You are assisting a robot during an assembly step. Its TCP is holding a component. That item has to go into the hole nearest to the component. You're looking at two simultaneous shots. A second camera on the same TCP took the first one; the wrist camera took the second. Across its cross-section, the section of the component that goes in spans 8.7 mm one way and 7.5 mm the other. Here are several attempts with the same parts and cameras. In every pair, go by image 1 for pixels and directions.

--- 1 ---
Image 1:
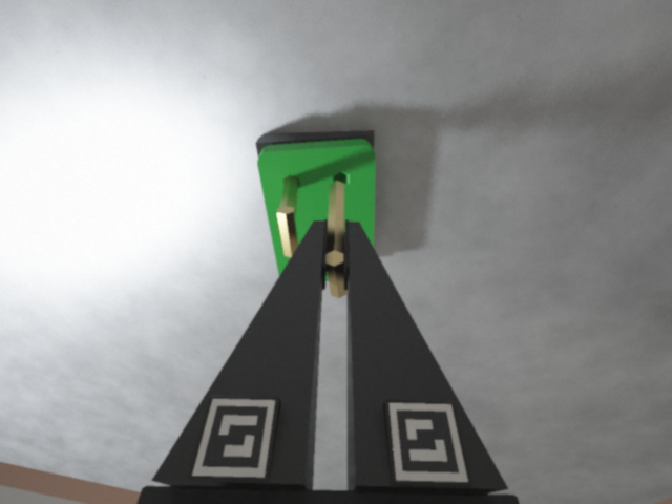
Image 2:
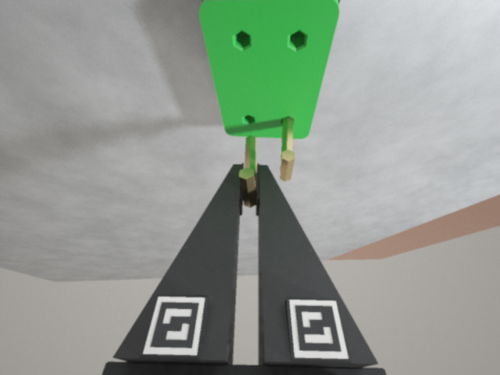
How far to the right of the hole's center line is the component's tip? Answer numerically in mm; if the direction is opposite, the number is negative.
-3
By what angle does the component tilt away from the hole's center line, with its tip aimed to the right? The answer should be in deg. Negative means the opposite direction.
7.7
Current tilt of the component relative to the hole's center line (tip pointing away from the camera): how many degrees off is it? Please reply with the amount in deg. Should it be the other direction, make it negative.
-13.1

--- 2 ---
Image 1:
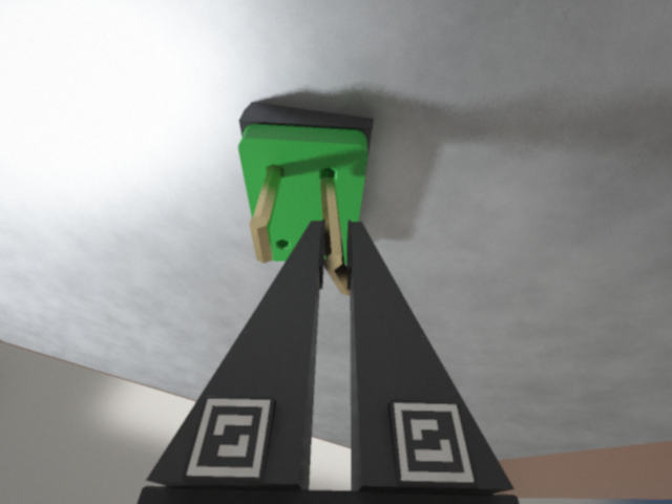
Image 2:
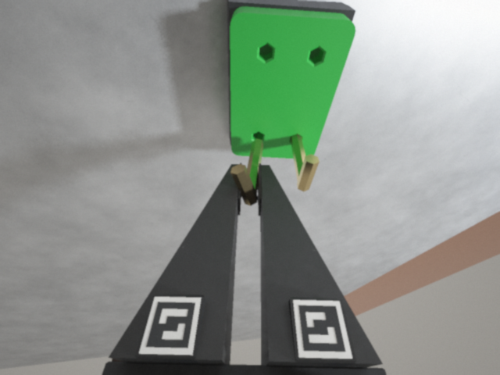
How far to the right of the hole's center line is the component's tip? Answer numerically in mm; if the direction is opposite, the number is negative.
0
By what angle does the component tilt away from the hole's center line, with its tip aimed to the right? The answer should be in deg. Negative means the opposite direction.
-5.9
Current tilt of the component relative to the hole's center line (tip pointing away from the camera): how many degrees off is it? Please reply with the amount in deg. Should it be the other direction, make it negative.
-4.5

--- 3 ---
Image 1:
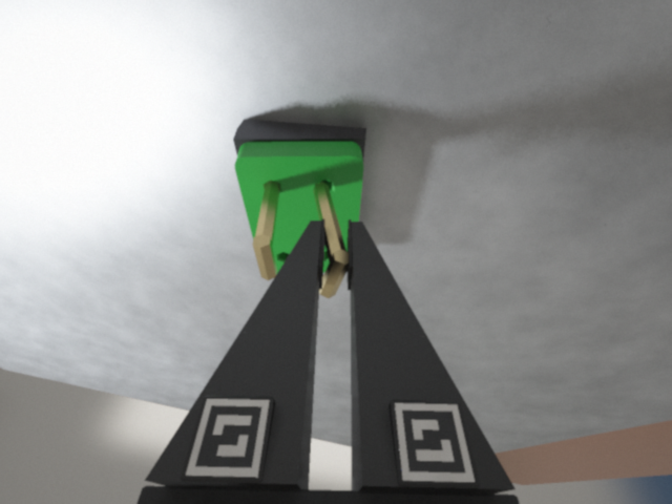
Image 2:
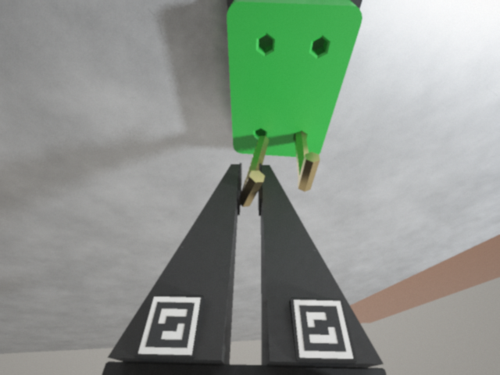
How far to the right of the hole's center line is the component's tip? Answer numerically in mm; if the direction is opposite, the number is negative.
-3
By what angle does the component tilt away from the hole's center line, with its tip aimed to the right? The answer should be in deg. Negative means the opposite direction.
-7.9
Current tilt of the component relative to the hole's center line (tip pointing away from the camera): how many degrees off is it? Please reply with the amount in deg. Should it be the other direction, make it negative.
0.5

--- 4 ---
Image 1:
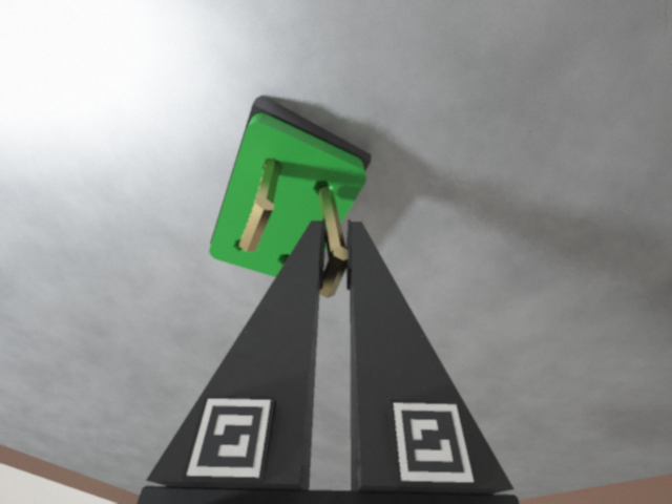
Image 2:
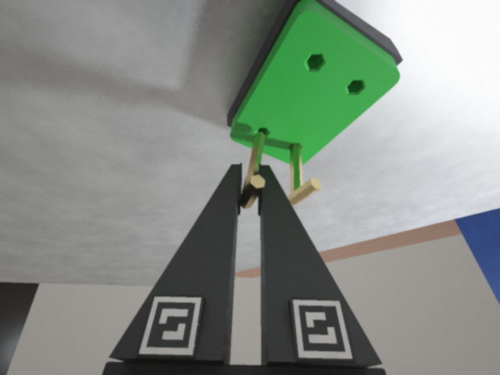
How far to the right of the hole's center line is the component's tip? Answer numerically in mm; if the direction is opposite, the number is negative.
2
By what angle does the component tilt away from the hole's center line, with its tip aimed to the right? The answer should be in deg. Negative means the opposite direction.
-3.7
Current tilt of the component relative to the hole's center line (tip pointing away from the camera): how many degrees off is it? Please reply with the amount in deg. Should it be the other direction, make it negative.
-2.3

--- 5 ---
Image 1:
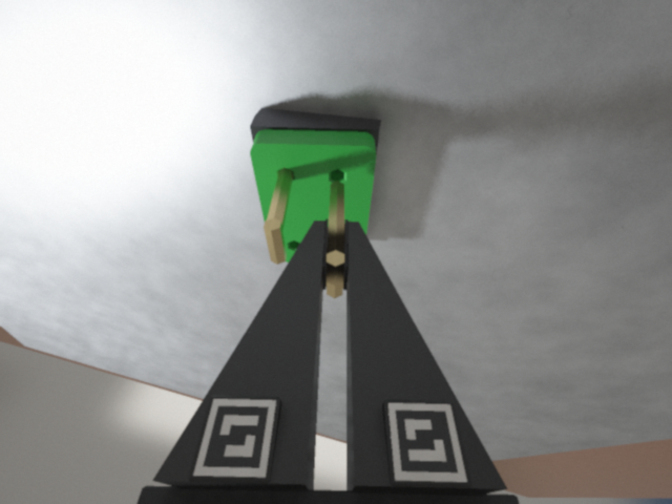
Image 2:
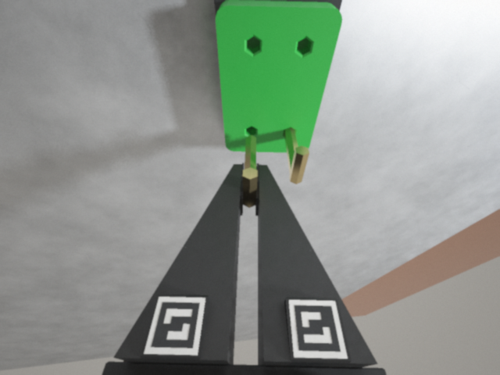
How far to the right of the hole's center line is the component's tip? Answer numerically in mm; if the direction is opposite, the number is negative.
0
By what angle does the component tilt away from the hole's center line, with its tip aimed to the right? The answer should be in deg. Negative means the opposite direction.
0.0
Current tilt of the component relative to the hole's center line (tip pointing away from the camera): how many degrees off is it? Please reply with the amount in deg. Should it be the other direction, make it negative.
0.0

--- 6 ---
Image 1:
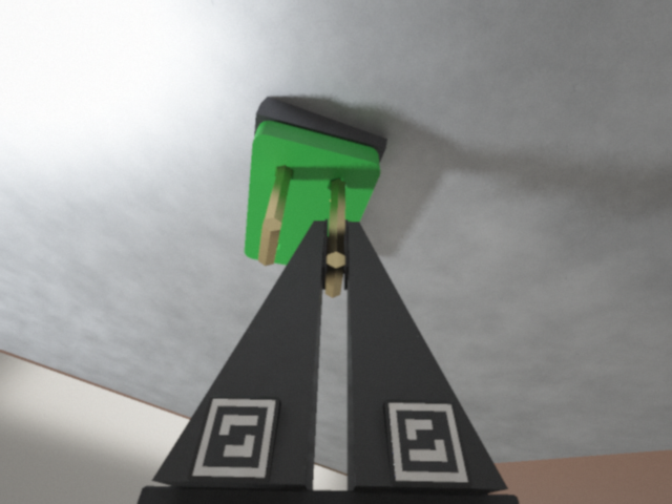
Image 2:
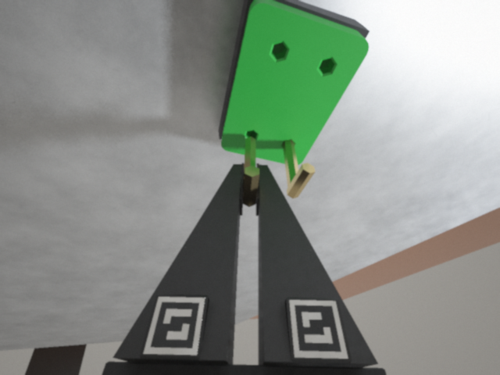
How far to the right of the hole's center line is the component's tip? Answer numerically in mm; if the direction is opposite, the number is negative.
1
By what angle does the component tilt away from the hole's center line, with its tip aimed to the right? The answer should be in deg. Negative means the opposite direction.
0.6
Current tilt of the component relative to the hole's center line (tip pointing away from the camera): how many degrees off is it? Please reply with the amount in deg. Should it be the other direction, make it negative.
-2.8
